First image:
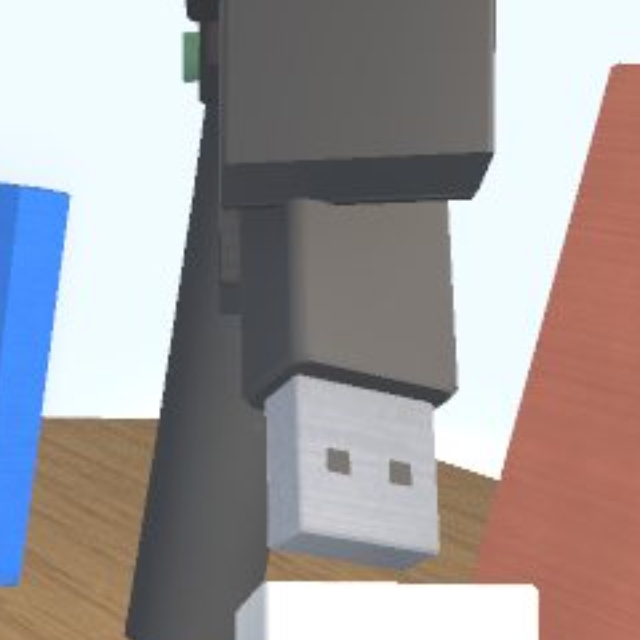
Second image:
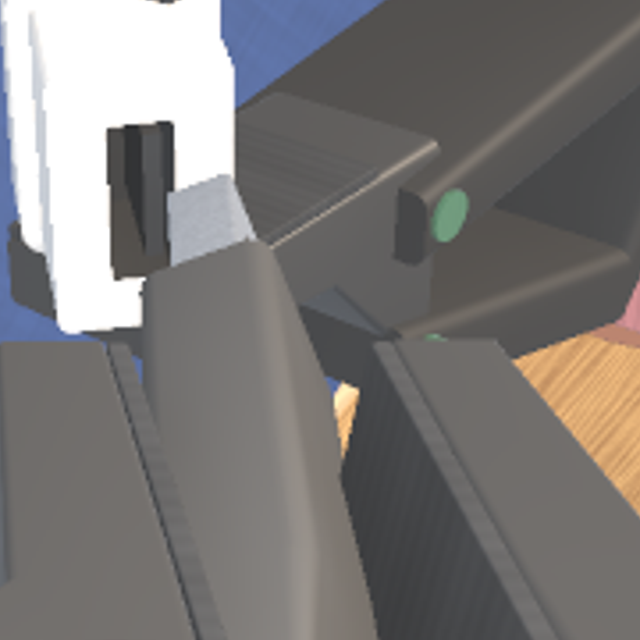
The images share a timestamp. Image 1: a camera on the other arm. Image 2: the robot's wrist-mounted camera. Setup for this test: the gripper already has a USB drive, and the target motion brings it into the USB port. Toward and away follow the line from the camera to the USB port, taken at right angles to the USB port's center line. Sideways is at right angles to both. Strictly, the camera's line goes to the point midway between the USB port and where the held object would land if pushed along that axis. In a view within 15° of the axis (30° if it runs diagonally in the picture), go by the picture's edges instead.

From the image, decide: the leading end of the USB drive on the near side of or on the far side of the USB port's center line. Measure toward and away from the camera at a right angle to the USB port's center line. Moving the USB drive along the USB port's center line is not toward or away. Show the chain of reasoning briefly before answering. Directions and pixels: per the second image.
The second image: tip at (226, 251), USB port at (142, 202)
The first image: tip at (354, 552), USB port at (378, 600)
Let g be the gap along the axis, d the offset away from the second image's camera, and s the offset to the right in the second image
s ≈ 4.5 mm
In the second image it looks 5.0 mm out along the axis: 0.49 g + 0.87 d - 0.03 s = 5.0
In the first image it looks 3.6 mm out along the axis: 0.98 g + 0.1 d + 0.17 s = 3.6
Solving: g = 2.4 mm, d = 4.5 mm
Final answer: Far side
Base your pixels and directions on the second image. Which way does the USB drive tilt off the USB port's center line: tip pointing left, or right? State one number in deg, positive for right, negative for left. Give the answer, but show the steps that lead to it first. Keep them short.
Tip at (226, 251)
30 mm back along its center line: (256, 512)
If it were straight, that would be at (320, 512)
The difference has a component of 60.6 px left
At about 18.11 px/mm, that's 60.6 / 18.11 = 3.3 mm
Its back end leans asin(3.3 / 30) = 6° that way, so its tip points right
Final answer: 6
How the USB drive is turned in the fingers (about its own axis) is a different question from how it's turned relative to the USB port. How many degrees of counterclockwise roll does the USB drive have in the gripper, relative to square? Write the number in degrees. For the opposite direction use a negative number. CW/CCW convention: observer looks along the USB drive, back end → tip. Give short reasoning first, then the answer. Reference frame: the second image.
Across its tip, its midline runs from (196, 262) to (258, 240)
Square in the fingers, that would run from (194, 249) to (259, 254)
So it's rolled about 28° counterclockwise
Final answer: 28
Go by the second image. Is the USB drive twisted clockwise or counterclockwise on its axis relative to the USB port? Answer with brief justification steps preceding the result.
Across its tip, its midline runs from (196, 262) to (258, 240)
Matched to the USB port, that would run from (194, 253) to (259, 249)
So it's rolled about 20° counterclockwise
Final answer: Counterclockwise
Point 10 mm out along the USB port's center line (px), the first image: (377, 473)
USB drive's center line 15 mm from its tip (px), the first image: (348, 363)
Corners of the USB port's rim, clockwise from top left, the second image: (105, 127), (174, 119), (177, 274), (111, 281)
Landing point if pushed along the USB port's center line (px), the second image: (220, 234)
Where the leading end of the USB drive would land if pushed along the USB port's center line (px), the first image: (354, 585)
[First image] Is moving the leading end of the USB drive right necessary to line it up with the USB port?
Yes
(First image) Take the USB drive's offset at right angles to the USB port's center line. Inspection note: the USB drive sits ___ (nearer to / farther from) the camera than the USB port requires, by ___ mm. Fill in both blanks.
Nearer to, 6.1 mm
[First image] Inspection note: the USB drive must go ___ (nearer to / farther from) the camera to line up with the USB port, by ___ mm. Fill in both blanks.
Farther from, 6.1 mm
